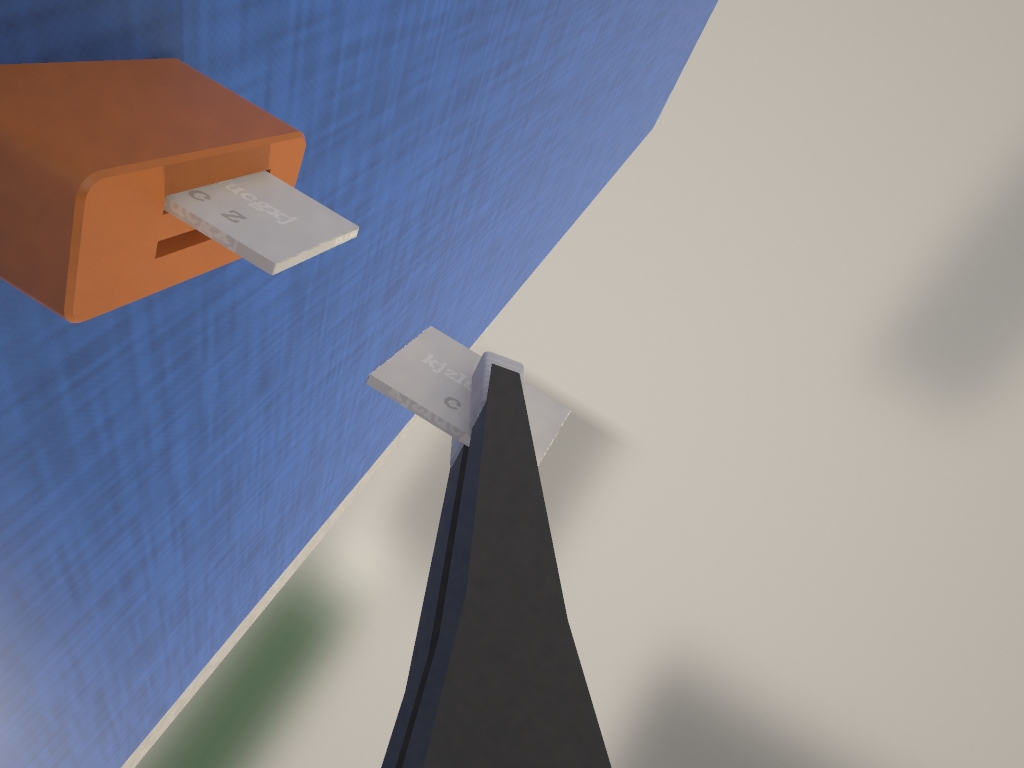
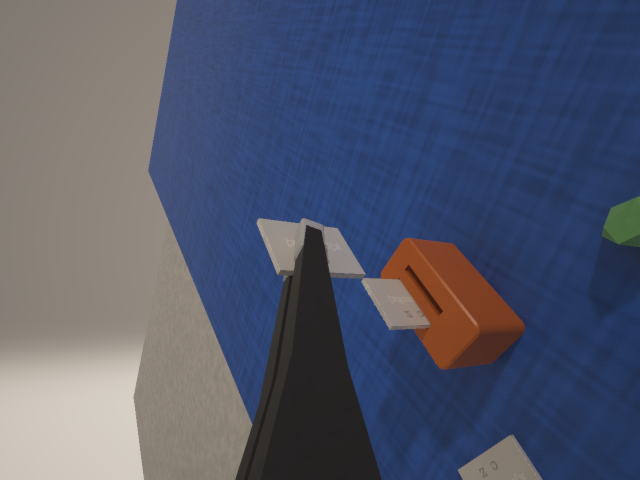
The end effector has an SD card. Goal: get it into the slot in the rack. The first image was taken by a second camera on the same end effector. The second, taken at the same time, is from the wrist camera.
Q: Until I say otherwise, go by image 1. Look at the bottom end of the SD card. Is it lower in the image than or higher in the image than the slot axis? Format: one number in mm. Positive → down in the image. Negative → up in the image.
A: 0.9
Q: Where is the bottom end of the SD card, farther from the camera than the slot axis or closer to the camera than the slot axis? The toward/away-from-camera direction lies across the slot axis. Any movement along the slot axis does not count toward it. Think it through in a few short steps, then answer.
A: Image 1: leading end at x=400, y=352, slot at x=212, y=231
Image 2: leading end at x=349, y=252, slot at x=422, y=289
Let g be the gap along the axis, d the offset away from image 1's camera, and s the offset downward in image 1
s ≈ 0.9 mm
In image 1 it looks 36.6 mm out along the axis: 0.87 g + 0.49 d = 36.6
In image 2 it looks -12.3 mm across the axis (down is positive): -0.98 d - 0.19 s = -12.3
Solving: g = 35.1 mm, d = 12.4 mm
=> Farther
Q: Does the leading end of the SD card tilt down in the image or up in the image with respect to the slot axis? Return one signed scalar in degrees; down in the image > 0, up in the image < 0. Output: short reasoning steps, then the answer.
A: Leading end at x=400, y=352
30 mm back along its center line: x=541, y=438
If it were straight, that would be at x=541, y=438
The difference has a component of 0.0 px down in the image
At about 5.61 px/mm, that's 0.0 / 5.61 = 0.0 mm
Its back end leans asin(0.0 / 30) = 0° that way
=> 0
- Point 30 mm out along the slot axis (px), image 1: x=361, y=322
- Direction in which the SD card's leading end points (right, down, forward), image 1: [-0.85, -0.52, 0.07]
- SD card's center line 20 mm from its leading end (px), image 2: x=300, y=247
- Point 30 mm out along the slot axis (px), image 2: x=363, y=287
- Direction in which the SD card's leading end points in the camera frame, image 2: [0.84, 0.09, 0.54]
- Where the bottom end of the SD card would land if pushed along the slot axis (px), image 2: x=419, y=258
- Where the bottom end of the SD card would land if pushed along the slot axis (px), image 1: x=240, y=254
